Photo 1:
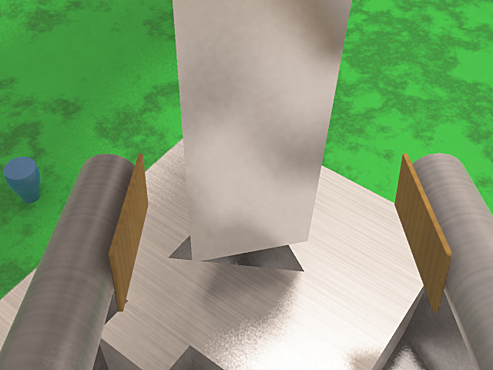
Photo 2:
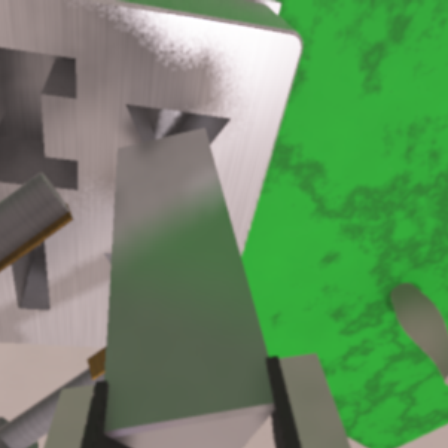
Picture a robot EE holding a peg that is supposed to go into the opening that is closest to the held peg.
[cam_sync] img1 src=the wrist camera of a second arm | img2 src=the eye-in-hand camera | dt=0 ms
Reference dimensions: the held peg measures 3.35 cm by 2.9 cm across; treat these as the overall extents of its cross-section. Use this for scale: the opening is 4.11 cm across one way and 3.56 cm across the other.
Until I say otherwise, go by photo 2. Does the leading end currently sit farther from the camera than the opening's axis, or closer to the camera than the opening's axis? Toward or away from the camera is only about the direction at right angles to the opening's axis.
Farther

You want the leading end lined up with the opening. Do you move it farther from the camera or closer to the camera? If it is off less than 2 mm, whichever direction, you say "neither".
Closer

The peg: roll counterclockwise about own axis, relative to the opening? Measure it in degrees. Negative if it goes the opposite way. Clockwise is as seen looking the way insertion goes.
20

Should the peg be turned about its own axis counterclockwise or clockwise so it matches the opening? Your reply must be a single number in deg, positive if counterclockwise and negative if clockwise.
-20

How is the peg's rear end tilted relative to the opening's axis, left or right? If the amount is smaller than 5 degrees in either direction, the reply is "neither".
neither

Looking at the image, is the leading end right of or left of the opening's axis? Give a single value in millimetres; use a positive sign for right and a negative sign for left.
-4.6

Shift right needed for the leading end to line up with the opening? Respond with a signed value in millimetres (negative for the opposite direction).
4.6
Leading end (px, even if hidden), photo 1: (242, 226)
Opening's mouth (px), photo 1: (240, 232)
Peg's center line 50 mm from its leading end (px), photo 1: (247, 98)
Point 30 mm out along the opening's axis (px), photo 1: (241, 168)
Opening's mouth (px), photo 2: (175, 143)
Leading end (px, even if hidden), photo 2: (166, 162)
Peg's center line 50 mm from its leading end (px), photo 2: (174, 233)
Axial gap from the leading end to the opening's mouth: 10.2 mm
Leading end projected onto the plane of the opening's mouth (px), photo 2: (164, 151)
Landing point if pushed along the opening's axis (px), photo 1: (242, 246)

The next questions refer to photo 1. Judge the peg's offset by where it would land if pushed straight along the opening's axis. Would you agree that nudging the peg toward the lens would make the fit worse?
Yes

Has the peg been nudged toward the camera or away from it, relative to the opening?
Toward it

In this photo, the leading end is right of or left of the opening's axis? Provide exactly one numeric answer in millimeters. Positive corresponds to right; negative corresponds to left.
0.8

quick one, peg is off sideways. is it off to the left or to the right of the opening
to the right
